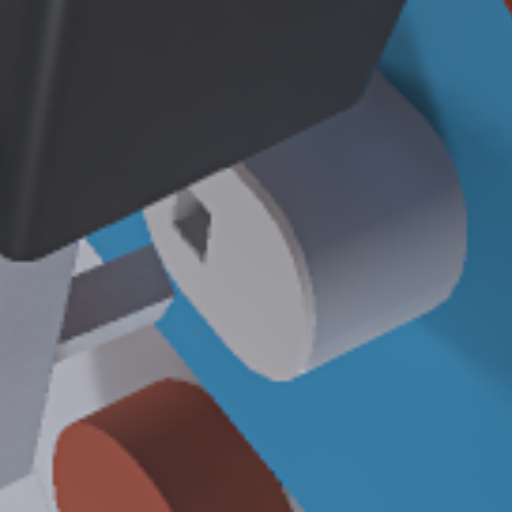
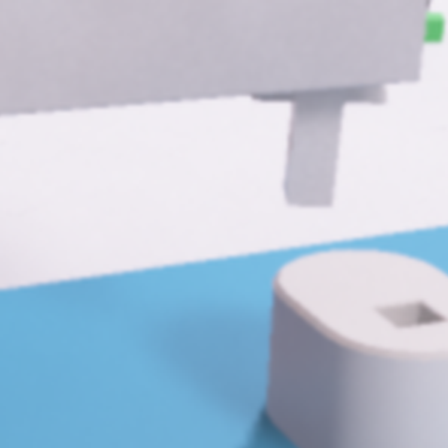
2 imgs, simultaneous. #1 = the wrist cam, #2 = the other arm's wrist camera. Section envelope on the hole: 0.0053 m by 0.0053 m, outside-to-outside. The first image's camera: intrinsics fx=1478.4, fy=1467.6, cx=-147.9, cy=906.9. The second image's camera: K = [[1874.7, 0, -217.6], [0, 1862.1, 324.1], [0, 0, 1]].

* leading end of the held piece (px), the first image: (157, 281)
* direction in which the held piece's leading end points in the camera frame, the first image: [0.91, -0.40, 0.05]
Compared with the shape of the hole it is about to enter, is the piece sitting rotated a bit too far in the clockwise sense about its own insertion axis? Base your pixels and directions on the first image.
Yes
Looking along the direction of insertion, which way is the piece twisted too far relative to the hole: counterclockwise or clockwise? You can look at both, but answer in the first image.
clockwise
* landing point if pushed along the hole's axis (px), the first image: (263, 229)
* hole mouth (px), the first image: (190, 220)
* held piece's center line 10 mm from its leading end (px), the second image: (316, 108)
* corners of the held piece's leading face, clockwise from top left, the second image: (282, 187), (328, 189), (332, 208), (285, 206)
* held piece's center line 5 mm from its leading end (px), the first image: (103, 304)
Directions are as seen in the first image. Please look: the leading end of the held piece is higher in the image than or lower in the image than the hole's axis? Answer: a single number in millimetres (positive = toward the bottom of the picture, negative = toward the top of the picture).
3.4
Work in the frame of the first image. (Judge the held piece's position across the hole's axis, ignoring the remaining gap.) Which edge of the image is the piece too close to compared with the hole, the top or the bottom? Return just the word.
bottom
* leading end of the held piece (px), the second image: (307, 198)
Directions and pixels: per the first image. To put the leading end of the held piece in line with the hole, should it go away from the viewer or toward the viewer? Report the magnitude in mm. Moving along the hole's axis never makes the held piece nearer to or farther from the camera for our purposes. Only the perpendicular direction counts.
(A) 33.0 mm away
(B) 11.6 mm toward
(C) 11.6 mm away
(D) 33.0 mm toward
C
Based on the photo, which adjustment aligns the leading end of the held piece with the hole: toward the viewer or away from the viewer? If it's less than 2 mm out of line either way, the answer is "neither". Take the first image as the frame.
away
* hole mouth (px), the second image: (409, 313)
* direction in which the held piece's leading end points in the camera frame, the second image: [0.04, 0.88, 0.48]
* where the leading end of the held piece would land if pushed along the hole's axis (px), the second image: (301, 286)
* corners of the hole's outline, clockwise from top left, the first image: (177, 177), (209, 215), (203, 261), (171, 224)
